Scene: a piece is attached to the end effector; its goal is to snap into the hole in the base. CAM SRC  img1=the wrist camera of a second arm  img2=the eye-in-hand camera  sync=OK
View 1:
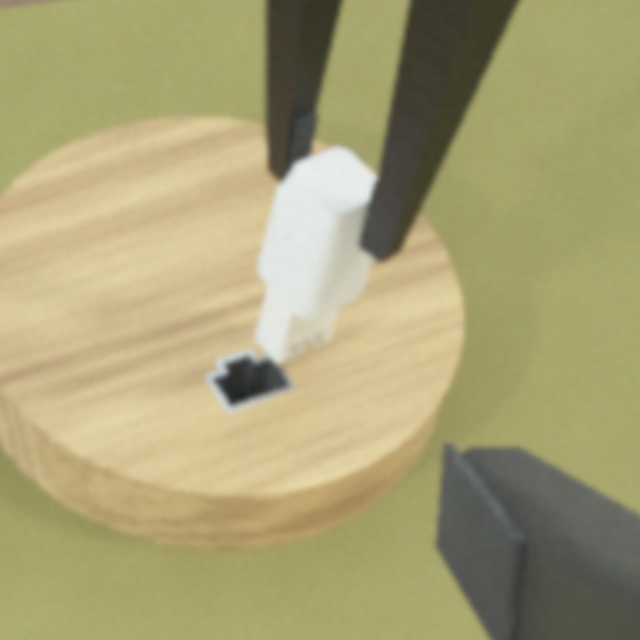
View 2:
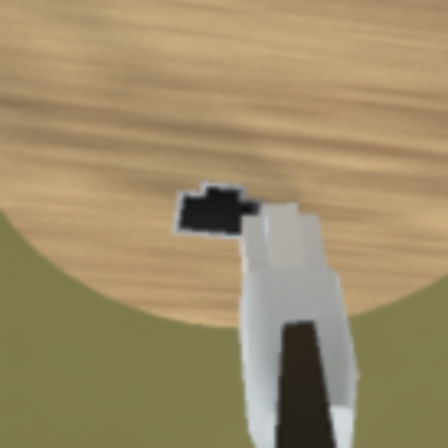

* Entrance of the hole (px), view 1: [250, 382]
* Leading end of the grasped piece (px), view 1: [292, 339]
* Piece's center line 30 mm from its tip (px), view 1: [327, 217]
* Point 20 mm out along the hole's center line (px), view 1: [267, 307]
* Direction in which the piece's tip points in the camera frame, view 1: [-0.08, 0.57, 0.82]
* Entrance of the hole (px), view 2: [218, 216]
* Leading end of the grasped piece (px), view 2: [278, 230]
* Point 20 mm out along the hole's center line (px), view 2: [220, 309]
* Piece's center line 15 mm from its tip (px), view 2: [288, 302]
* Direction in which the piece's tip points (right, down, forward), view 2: [-0.08, -0.49, 0.87]
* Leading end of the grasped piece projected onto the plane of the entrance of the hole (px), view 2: [276, 209]
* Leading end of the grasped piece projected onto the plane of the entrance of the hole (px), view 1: [288, 356]
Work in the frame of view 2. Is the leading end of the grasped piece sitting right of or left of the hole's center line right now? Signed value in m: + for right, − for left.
0.009
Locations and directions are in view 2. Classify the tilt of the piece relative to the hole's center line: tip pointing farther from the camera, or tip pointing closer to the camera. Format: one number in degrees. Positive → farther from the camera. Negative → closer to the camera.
0
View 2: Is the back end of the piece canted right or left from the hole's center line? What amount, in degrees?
Right, 2°
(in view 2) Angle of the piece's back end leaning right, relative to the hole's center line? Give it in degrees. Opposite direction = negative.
2
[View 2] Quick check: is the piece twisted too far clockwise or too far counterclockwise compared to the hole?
counterclockwise
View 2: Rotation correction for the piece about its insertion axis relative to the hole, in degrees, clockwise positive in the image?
+7
